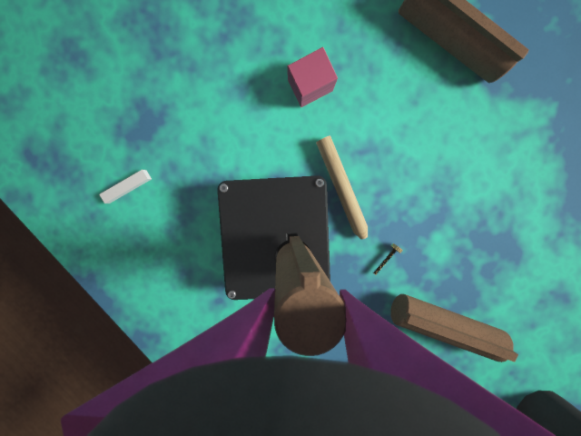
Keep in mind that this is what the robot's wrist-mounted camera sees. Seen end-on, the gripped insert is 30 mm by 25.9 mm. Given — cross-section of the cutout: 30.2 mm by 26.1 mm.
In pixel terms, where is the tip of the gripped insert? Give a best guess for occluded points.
(294, 260)
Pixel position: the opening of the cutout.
(292, 257)
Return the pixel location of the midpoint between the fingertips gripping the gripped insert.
(307, 297)
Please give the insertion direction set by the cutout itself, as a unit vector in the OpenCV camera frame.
[0.01, -0.09, 1.00]
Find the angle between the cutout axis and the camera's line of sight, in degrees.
14.2°
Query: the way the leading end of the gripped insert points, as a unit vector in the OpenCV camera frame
[-0.05, -0.07, 1.00]
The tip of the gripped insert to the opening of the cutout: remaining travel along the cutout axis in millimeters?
Can't tell exactly from nearly end-on: roughly 0 to 18 mm. A look from the side would settle it.
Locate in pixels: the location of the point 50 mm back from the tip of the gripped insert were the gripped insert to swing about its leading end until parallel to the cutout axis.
(294, 285)
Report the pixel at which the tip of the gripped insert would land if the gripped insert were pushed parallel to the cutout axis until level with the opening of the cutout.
(294, 256)
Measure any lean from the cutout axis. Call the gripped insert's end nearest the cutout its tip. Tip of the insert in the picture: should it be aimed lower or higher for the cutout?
higher
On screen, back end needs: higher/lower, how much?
Lower, 1.5°
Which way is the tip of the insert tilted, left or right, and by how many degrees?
Left, 3.4 degrees
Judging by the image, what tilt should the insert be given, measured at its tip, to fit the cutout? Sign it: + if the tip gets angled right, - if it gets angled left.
3.4°
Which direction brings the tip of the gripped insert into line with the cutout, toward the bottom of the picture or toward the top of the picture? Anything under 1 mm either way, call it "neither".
neither
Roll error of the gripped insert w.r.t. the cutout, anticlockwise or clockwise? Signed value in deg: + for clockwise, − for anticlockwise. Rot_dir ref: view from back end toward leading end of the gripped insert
1.9
